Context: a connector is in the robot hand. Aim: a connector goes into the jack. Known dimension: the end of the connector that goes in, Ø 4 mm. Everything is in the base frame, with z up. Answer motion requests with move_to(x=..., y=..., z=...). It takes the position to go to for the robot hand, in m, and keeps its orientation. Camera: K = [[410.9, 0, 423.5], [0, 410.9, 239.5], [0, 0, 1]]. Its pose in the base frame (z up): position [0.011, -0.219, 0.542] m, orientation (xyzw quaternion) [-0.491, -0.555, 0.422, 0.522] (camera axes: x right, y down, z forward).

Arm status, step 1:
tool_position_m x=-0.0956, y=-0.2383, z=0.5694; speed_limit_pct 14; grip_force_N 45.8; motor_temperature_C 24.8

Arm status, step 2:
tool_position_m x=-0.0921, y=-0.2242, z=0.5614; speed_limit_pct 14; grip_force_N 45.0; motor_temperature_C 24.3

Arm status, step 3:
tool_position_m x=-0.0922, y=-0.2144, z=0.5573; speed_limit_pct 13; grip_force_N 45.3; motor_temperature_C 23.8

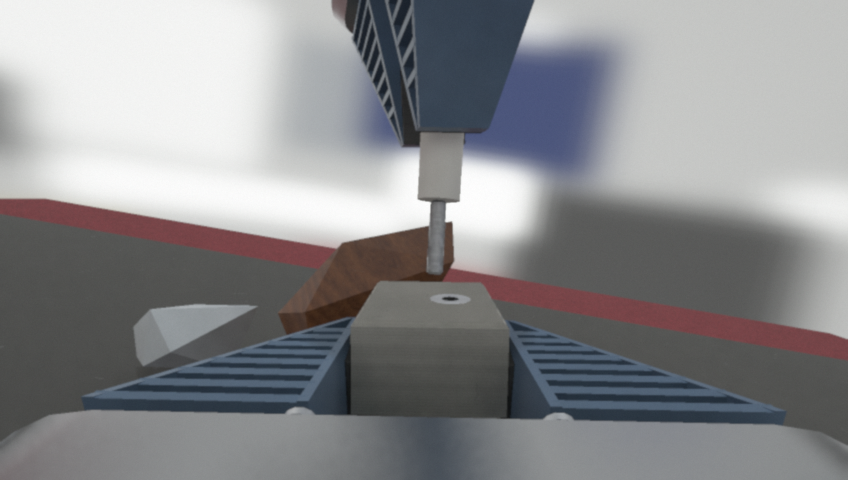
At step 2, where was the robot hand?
x=-0.0921, y=-0.2242, z=0.5614
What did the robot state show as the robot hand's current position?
x=-0.0922, y=-0.2144, z=0.5573
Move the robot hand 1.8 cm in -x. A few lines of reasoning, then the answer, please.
Now at x=-0.0922, y=-0.2144, z=0.5573
Move by x=-0.0180, y=0.0000, z=0.0000
x: -0.0922 - 0.0180 = -0.1102
y: -0.2144 + 0.0000 = -0.2144
z: 0.5573 + 0.0000 = 0.5573
=> move_to(x=-0.1102, y=-0.2144, z=0.5573)
